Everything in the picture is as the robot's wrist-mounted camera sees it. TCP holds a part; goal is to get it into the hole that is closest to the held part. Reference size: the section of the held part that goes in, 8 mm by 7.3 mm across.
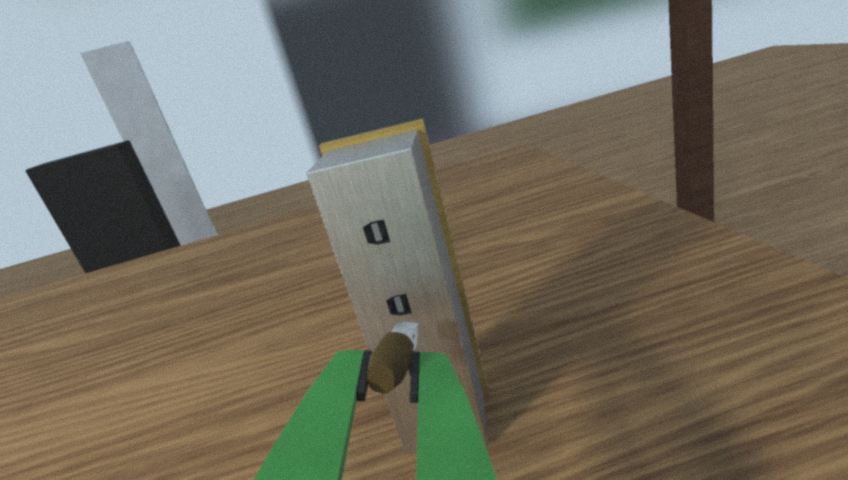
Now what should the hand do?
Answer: Swing the part's back end 11° right and 6° away from the camera, pivoting on its tip. Turn it 15° counterclockwise, as seen from its back end. Shift the part 4.4 mm left and 2.0 mm toward the camera. Then push it straight in.
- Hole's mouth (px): (398, 305)
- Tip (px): (407, 331)
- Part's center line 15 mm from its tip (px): (394, 353)
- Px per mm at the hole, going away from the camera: 2.4
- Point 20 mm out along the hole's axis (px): (392, 338)
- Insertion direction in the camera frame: [0.05, -0.40, 0.91]

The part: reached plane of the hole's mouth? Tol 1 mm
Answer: No
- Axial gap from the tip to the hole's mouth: 12.5 mm
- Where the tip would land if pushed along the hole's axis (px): (409, 312)
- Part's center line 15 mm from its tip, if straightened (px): (403, 359)
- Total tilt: 13°
